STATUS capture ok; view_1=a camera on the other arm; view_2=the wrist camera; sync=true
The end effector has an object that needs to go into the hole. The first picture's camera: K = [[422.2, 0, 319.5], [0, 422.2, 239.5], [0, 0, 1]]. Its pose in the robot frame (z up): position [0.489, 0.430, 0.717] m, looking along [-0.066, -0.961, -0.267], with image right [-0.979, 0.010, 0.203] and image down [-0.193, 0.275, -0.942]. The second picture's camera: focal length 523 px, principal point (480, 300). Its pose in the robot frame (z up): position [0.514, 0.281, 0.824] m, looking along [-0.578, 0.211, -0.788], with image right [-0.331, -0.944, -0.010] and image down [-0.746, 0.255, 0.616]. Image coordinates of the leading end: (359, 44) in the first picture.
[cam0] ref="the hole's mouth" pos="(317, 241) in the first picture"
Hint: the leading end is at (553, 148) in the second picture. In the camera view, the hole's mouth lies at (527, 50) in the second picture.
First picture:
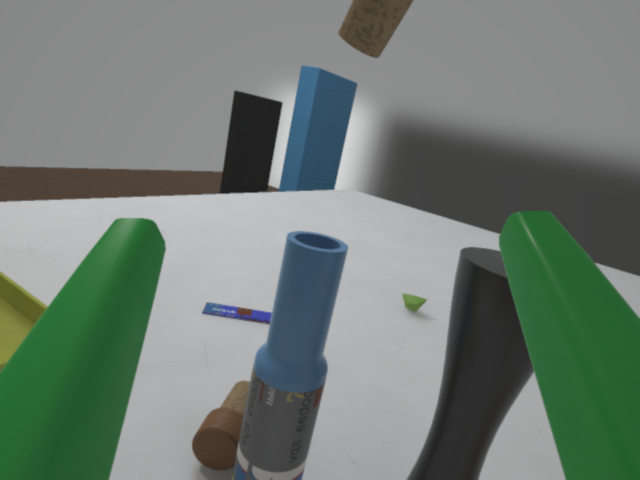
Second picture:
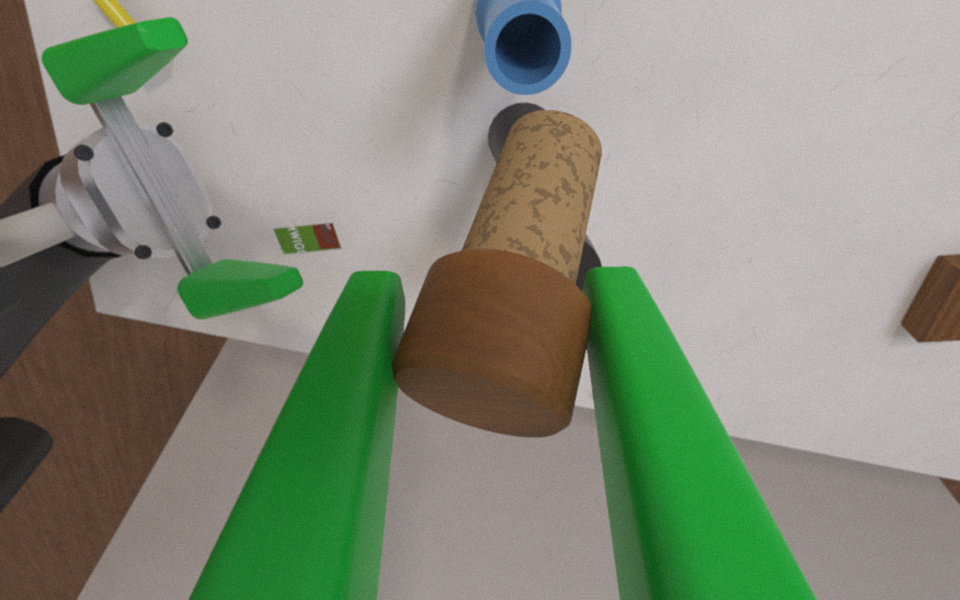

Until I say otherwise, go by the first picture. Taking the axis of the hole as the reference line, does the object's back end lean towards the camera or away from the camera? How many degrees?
22° towards
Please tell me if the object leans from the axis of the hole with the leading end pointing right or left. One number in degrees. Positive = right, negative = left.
-17
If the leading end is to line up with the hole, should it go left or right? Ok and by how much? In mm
0.3 mm right
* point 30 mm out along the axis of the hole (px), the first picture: (335, 159)
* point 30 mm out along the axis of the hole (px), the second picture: (536, 83)
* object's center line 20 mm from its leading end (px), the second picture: (524, 247)
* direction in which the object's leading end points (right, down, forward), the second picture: [0.28, -0.84, 0.46]
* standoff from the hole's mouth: 67.5 mm
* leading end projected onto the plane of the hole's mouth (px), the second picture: (527, 49)
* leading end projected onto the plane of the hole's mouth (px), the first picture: (317, 240)
